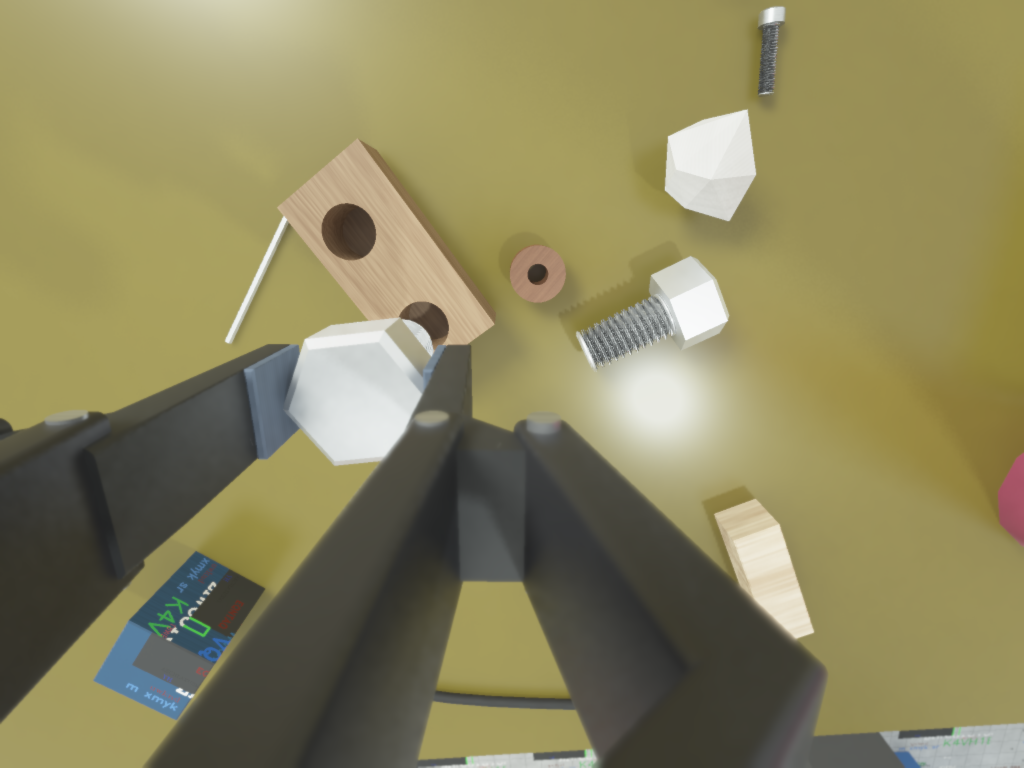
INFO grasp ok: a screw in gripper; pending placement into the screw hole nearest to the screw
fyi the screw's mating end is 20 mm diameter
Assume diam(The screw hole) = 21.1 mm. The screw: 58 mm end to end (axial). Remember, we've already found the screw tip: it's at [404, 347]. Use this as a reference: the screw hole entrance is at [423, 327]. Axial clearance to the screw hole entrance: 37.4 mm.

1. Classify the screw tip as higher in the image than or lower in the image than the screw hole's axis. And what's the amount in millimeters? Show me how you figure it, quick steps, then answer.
Tip at [404, 347], screw hole at [423, 327]
Gap along the axis ≈ 37.4 mm
Pushed straight in, it lands at [422, 327]
Its miss has a component of 0.0 px toward the bottom of the picture
Scale that way ≈ 2.44 px/mm
Offset = 0.0 / 2.44 = 0.0 mm
Answer: 0.0 mm
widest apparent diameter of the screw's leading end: 55 px
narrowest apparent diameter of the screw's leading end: 51 px
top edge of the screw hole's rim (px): [421, 301]
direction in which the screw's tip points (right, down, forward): [0.01, -0.30, 0.95]
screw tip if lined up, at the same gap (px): [405, 347]
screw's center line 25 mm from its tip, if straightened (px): [387, 366]
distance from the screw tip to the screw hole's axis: 0.3 mm
